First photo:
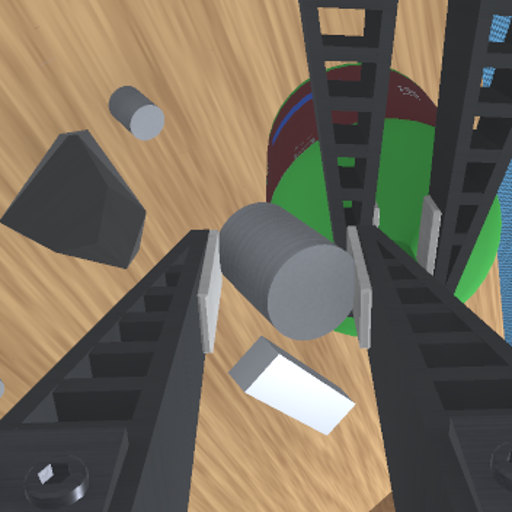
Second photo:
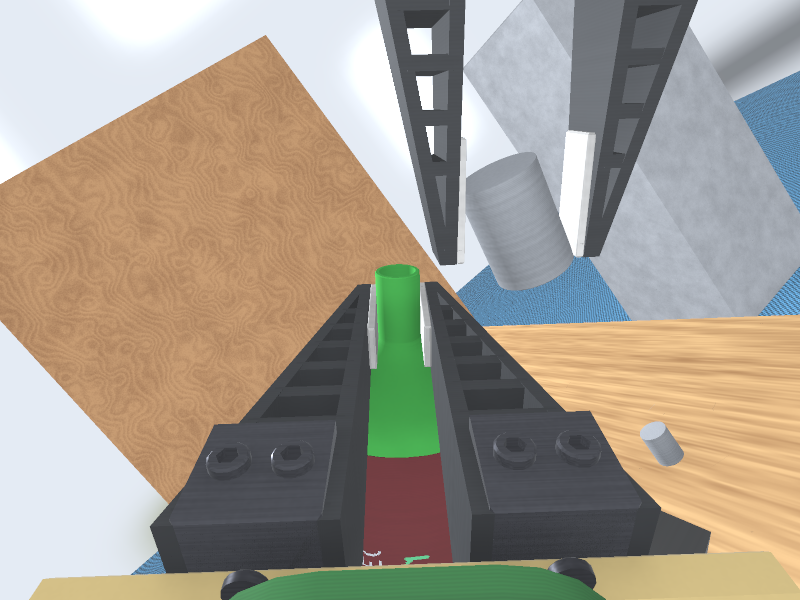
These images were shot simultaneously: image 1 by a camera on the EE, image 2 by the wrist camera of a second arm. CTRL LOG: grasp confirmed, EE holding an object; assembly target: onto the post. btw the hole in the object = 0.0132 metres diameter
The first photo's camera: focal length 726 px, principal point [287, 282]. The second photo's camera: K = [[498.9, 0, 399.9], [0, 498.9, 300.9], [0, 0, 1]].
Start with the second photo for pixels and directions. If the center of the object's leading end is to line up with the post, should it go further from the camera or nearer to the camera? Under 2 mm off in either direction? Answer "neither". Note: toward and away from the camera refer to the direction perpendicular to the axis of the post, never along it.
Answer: further
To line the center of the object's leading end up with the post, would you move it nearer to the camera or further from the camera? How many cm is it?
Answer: further, 0.89 cm
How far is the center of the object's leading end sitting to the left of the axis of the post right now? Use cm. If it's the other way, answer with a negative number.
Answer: -3.26
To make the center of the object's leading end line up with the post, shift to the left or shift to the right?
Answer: left
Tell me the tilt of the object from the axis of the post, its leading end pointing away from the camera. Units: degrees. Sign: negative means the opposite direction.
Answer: 7
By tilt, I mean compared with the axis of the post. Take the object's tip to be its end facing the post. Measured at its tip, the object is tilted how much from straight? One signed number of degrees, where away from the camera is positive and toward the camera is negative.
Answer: +7°
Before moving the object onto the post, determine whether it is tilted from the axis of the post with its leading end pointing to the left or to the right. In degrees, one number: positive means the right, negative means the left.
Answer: 24
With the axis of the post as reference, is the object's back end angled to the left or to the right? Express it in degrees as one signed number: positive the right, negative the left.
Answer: -24
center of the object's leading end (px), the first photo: [256, 245]
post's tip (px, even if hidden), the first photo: [403, 299]
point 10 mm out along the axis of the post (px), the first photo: [411, 324]
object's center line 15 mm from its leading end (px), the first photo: [291, 273]
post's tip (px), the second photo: [397, 270]
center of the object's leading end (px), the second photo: [534, 268]
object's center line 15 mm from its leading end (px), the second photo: [510, 210]
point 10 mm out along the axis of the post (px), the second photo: [395, 232]
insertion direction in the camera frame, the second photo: [0.03, 0.93, 0.38]
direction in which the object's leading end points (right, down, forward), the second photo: [0.45, 0.80, 0.39]
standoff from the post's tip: 0.38 cm
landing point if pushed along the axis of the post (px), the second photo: [533, 284]
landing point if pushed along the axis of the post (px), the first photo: [257, 237]
